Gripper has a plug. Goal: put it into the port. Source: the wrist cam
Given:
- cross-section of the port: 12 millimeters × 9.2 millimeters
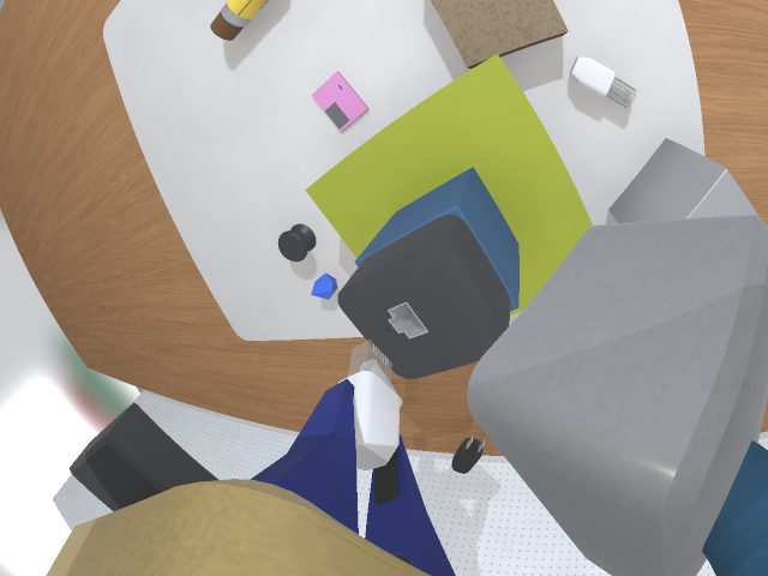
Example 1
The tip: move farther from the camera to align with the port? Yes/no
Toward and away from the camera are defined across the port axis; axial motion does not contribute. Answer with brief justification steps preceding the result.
Tip at [372, 354], port at [408, 321]
Gap along the axis ≈ 11.5 mm
Pushed straight in, it lands at [384, 331]
Its miss has a component of 19.6 px farther from the camera
Scale that way ≈ 2.25 px/mm
Offset = 19.6 / 2.25 = 8.7 mm
Answer: no

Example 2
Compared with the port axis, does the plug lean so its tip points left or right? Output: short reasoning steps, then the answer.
Tip at [372, 354]
30 mm back along its center line: [364, 436]
If it were straight, that would be at [332, 432]
The difference has a component of 30.5 px right
At about 3.98 px/mm, that's 30.5 / 3.98 = 7.7 mm
Its tail end leans asin(7.7 / 30) = 15° that way, so its tip points left
Answer: left

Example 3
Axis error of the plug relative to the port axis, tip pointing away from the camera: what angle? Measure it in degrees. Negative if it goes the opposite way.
7

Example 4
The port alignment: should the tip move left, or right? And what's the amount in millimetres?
right, 5.4 mm

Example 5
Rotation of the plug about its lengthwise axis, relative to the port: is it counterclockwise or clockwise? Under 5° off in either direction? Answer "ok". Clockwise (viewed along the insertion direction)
ok

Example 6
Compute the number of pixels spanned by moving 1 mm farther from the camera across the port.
2.4
